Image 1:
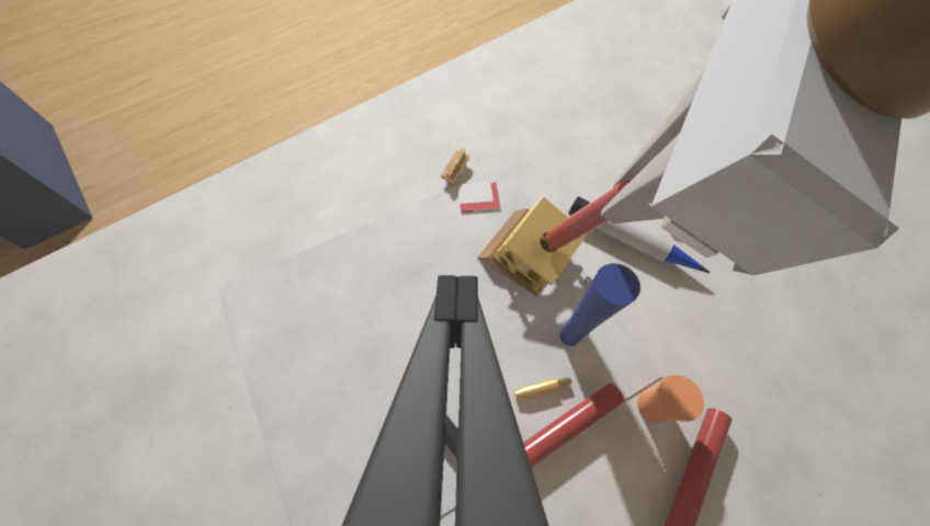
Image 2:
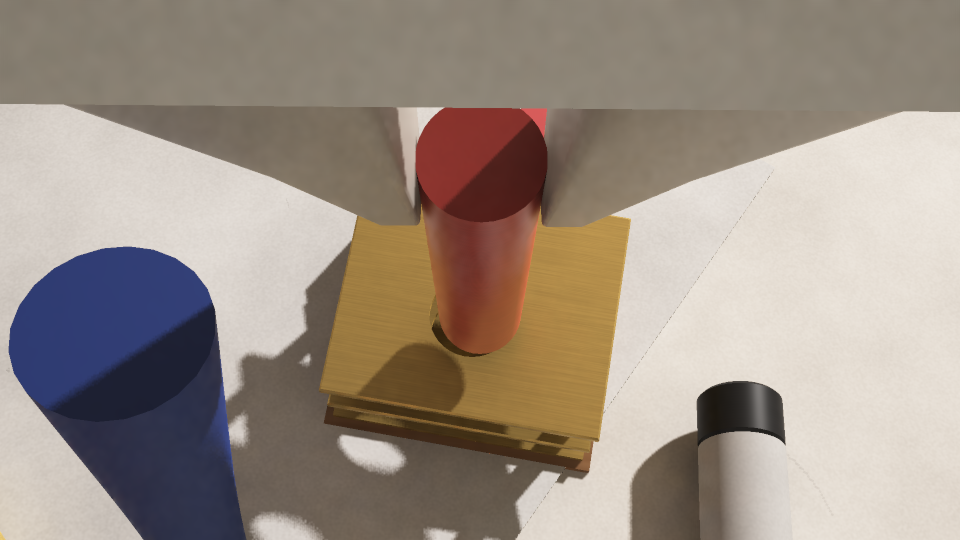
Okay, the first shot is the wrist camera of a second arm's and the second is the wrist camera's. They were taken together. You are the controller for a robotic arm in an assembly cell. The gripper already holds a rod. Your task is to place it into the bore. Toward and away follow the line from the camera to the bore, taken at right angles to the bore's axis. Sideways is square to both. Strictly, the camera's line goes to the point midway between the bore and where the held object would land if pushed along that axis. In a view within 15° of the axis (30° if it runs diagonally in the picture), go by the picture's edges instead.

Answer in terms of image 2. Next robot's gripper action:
Tilt the rod's back end 2° up in the image, pivoting on its tip. Shift the rod 1.5 mm left and 1.2 mm up in the image. Then slide it straight in.
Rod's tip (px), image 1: (555, 238)
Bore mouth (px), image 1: (550, 242)
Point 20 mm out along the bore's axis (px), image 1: (562, 233)
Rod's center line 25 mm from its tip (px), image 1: (572, 228)
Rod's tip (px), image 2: (480, 313)
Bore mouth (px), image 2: (471, 315)
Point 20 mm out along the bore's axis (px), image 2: (473, 287)
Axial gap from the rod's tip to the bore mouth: 6.1 mm
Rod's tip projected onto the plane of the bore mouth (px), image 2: (479, 321)
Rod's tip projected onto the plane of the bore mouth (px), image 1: (552, 241)
